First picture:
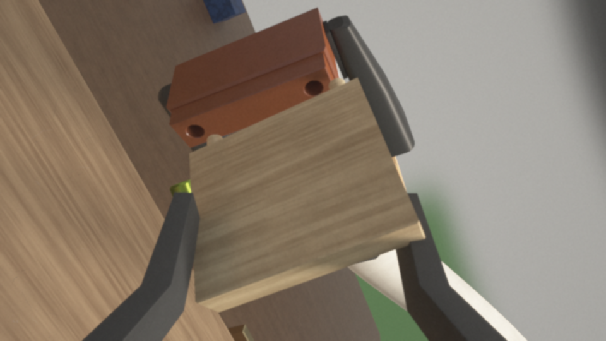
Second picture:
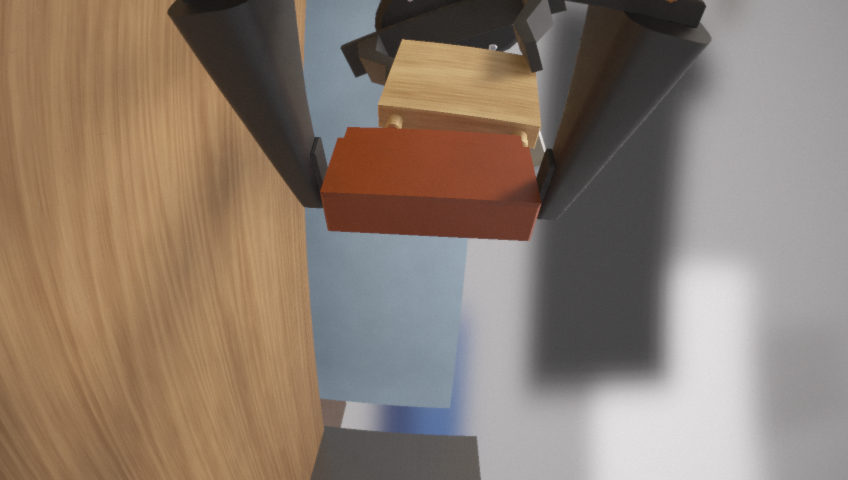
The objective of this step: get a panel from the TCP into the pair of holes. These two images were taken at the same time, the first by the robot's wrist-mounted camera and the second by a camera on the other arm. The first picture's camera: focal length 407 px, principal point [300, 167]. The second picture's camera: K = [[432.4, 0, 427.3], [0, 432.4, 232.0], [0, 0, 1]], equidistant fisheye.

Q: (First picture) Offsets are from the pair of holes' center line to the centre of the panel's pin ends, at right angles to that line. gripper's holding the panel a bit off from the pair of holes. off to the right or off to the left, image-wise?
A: to the right

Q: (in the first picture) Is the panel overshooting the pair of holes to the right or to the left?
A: right

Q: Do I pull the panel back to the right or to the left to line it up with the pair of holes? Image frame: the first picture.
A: left

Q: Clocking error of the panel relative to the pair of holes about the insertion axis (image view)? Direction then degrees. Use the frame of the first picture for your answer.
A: CCW 1.6 deg

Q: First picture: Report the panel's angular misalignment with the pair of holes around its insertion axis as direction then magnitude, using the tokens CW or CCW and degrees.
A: CCW 1.6

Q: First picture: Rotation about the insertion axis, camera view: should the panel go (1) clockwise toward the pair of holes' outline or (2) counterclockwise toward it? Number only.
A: 1

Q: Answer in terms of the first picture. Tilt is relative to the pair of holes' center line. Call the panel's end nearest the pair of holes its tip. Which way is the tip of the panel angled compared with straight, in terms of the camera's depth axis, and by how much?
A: Toward the camera, 3.2°

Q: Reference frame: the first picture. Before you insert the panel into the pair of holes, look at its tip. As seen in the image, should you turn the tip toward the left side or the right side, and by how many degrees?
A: The right side, 7.2 degrees

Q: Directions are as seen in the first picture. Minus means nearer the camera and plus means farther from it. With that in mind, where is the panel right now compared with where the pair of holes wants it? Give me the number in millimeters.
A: -3.4 mm

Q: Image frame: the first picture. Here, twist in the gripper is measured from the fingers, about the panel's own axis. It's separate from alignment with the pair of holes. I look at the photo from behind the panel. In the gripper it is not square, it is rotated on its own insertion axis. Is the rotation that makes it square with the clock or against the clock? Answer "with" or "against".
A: with

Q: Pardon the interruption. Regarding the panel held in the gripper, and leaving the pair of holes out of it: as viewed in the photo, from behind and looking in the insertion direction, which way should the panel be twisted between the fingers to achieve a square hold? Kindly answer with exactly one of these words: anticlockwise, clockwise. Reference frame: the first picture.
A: clockwise

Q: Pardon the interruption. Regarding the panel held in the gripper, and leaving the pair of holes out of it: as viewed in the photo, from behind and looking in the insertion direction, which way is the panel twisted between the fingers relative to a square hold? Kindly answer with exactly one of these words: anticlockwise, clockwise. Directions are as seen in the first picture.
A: anticlockwise
